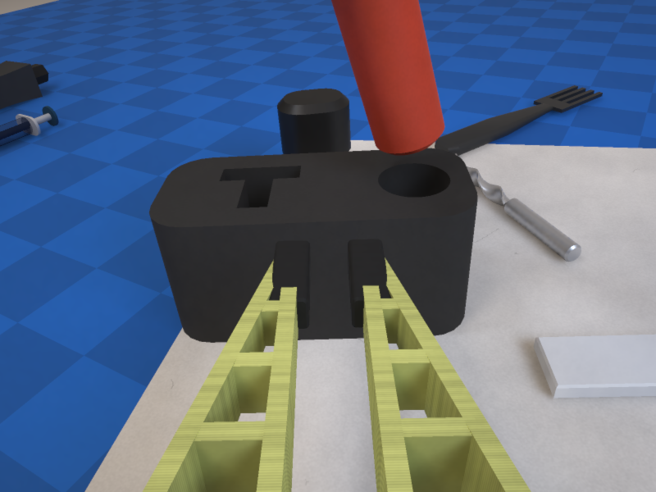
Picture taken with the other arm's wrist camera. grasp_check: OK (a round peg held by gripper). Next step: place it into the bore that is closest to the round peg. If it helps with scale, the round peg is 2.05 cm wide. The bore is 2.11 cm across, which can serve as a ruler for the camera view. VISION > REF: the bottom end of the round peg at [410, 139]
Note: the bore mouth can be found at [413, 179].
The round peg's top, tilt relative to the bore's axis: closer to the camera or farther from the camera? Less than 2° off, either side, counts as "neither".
closer
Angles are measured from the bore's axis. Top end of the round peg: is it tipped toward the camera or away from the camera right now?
toward
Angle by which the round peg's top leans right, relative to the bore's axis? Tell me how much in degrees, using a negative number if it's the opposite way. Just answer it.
-14
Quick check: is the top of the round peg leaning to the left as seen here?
Yes.
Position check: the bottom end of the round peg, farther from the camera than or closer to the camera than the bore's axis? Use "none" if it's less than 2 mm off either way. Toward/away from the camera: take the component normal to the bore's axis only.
farther
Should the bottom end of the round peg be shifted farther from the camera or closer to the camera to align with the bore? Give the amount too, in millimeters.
closer, 4.9 mm
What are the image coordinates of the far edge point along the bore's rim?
[414, 163]
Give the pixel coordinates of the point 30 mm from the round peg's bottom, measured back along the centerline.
[385, 39]
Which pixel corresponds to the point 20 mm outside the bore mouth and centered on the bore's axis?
[416, 114]
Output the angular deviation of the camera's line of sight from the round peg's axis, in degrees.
61°
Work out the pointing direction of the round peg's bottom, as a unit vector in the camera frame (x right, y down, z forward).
[0.31, 0.74, 0.60]
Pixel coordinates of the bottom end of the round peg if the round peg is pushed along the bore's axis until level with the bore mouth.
[409, 171]
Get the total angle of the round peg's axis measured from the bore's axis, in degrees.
15°
